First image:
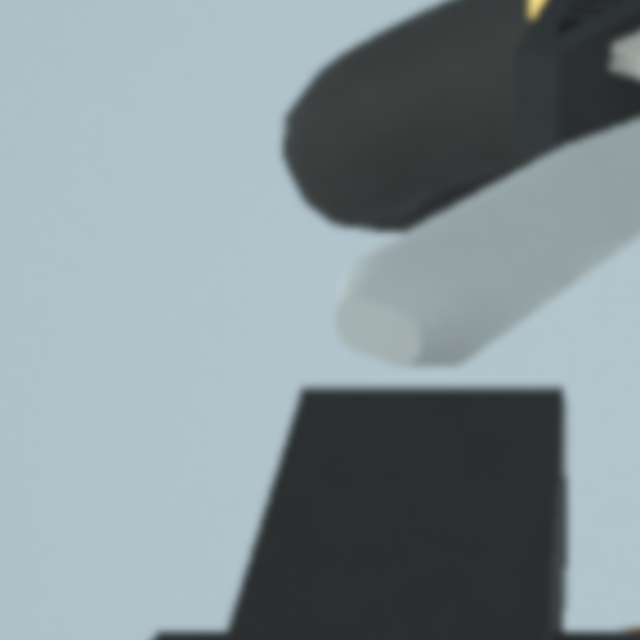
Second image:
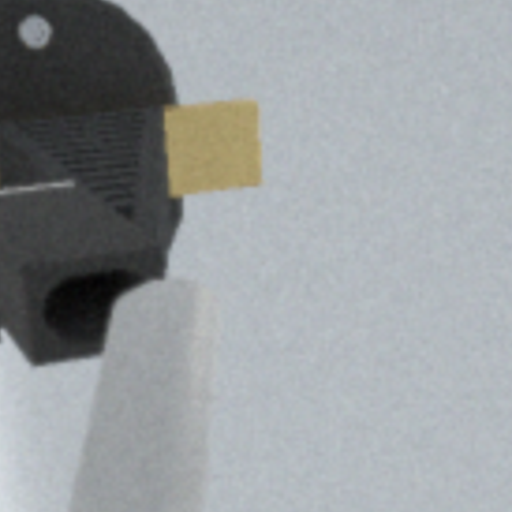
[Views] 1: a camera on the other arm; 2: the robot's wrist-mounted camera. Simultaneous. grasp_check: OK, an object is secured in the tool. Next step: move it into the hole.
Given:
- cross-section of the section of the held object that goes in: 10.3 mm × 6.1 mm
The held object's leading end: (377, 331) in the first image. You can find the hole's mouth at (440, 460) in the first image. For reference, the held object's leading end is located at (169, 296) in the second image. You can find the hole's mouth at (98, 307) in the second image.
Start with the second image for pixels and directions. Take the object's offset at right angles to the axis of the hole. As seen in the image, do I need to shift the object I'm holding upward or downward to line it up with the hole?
downward
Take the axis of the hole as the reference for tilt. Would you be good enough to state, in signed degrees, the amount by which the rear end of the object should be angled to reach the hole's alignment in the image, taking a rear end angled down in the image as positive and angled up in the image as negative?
-11°
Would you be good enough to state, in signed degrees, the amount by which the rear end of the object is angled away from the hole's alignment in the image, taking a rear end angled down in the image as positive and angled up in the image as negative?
+11°
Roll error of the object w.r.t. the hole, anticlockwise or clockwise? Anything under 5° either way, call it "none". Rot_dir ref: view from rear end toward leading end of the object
Anticlockwise
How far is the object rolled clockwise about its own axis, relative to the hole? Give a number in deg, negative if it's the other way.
-11
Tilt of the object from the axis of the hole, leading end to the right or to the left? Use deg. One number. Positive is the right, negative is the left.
22
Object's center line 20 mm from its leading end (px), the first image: (518, 243)
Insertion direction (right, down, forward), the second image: [-0.38, -0.37, 0.85]
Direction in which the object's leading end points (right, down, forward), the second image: [0.00, -0.56, 0.83]
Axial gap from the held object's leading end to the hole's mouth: 9.7 mm
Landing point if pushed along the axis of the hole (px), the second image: (140, 273)
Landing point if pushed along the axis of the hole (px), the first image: (355, 418)
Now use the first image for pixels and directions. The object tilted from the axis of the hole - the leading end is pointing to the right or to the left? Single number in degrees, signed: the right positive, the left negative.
-24
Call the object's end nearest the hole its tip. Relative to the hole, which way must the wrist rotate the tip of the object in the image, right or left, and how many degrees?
Right, 24 degrees
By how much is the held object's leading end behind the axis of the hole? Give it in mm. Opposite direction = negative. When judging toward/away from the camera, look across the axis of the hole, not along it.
-1.7
